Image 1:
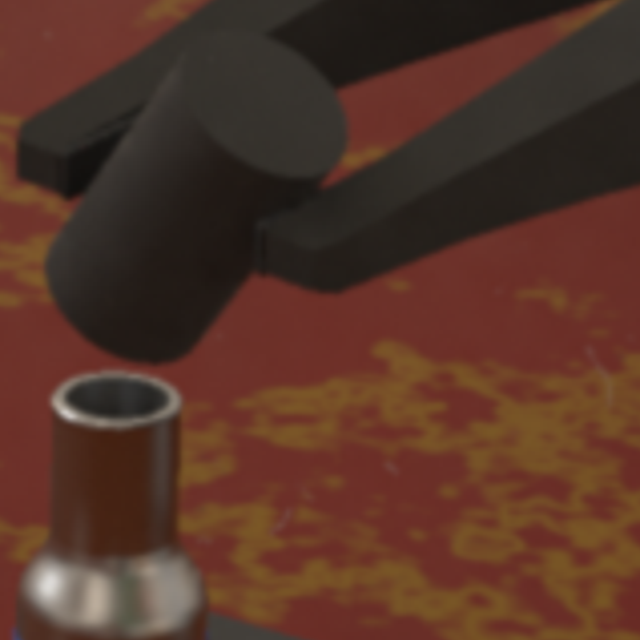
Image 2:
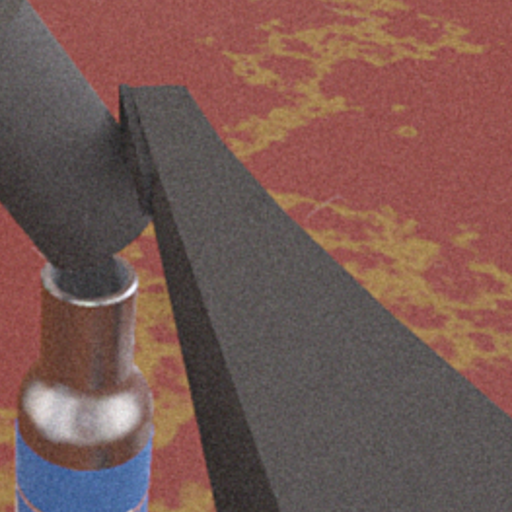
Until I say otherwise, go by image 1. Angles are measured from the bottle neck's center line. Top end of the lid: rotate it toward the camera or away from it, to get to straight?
Away
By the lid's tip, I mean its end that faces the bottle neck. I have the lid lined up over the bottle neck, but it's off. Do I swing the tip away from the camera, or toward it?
Toward the camera.
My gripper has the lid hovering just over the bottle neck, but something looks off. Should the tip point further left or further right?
Further right.
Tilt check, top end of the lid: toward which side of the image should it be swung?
Left
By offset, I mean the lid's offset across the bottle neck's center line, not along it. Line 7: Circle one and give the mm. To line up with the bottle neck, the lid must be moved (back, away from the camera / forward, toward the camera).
Forward, toward the camera, 2.5 mm
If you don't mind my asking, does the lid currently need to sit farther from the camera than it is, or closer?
closer
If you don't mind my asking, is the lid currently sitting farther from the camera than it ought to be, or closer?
farther
